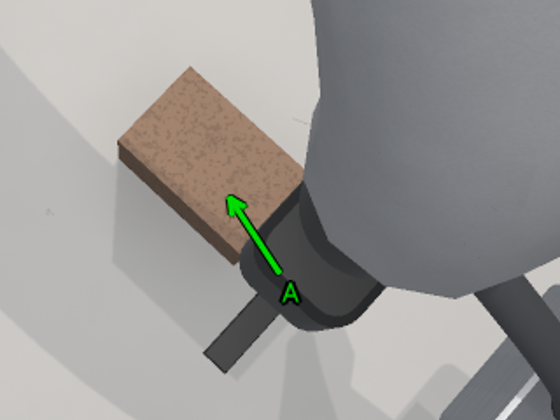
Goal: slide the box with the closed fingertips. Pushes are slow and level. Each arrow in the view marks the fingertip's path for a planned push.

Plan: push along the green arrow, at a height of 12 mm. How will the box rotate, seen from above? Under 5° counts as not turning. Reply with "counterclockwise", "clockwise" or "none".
none
